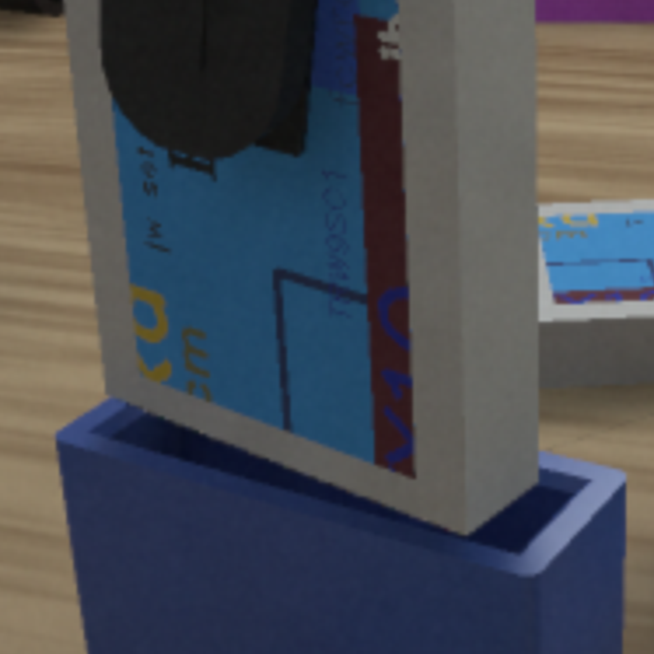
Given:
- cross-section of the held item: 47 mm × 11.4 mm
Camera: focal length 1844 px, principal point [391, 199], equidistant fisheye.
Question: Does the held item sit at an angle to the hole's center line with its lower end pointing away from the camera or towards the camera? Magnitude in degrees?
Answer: 0.5° away
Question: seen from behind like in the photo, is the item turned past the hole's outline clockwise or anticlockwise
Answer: clockwise
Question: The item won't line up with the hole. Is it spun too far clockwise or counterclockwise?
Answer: It's spun 7.5° too far clockwise.
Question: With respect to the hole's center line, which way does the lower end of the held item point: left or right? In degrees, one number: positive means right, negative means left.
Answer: -0.2
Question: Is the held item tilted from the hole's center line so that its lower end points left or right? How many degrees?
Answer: 0.2° left
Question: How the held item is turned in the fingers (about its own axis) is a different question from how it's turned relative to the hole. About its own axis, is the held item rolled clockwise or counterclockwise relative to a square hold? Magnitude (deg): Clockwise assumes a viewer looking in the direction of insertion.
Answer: 15.5° clockwise
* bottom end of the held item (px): [310, 446]
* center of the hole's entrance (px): [330, 456]
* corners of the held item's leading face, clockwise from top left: [121, 401], [182, 369], [522, 493], [464, 536]
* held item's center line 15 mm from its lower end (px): [301, 309]
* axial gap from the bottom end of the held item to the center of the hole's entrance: 1.8 mm
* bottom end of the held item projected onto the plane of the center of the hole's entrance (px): [311, 461]
